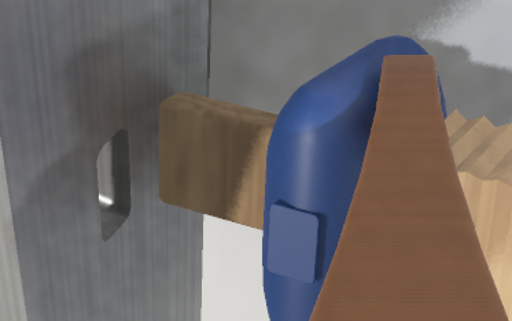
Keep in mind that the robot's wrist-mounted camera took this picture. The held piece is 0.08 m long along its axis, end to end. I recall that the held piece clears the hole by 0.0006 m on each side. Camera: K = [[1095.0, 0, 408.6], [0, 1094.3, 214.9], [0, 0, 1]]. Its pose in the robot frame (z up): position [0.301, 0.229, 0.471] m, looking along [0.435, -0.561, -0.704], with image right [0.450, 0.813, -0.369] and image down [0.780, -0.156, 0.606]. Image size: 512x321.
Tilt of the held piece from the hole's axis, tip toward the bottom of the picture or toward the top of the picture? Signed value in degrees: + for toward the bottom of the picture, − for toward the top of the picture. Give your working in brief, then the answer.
Tip at (169, 146)
30 mm back along its center line: (362, 197)
If it were straight, that would be at (361, 221)
The difference has a component of 22.2 px toward the top of the picture
At about 7.34 px/mm, that's 22.2 / 7.34 = 3.0 mm
Its back end leans asin(3.0 / 30) = 6° that way, so its tip points toward the bottom of the picture
So: +6
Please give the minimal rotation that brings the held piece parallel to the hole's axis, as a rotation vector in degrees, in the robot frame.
[0, 0, -9]
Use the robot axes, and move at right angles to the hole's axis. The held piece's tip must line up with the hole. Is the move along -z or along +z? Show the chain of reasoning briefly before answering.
Move toward the bottom of the picture ≈ 7.8 mm, along [0.54, -0.42, 0.73]
Move to the far side ≈ -8.9 mm, along [0.58, -0.45, -0.68]
z: 7.8 × 0.73 + -8.9 × -0.68 = 11.7 mm
So: +z
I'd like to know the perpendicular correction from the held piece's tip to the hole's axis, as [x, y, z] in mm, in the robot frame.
[-0.9, 0.7, 11.8]
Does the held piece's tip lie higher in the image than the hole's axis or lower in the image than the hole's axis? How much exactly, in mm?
7.8 mm higher
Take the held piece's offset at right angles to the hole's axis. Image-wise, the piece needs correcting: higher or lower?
Lower
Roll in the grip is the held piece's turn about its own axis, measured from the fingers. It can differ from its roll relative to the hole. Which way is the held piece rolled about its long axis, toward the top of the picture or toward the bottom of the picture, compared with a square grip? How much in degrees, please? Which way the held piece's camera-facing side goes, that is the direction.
16° up
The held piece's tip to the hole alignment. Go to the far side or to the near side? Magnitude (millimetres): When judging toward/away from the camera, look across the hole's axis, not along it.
8.9 mm to the near side
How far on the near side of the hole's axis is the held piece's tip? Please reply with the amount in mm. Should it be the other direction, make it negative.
-8.9
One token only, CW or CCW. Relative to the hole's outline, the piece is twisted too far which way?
CW
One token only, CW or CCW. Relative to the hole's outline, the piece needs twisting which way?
CCW
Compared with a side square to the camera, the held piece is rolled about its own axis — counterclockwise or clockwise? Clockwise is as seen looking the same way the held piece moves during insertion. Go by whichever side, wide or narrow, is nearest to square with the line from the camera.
Counterclockwise
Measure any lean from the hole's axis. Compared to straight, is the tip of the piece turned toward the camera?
No
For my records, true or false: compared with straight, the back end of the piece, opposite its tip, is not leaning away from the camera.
True
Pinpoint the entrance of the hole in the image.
(114, 185)
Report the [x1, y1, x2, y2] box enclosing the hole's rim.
[96, 121, 131, 246]
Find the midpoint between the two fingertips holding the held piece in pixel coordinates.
(409, 184)
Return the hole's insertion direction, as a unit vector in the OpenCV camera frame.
[-0.92, -0.36, 0.17]
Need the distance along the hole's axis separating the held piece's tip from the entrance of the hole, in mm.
1.4
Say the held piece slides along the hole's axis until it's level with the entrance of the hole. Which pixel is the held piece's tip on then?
(161, 143)
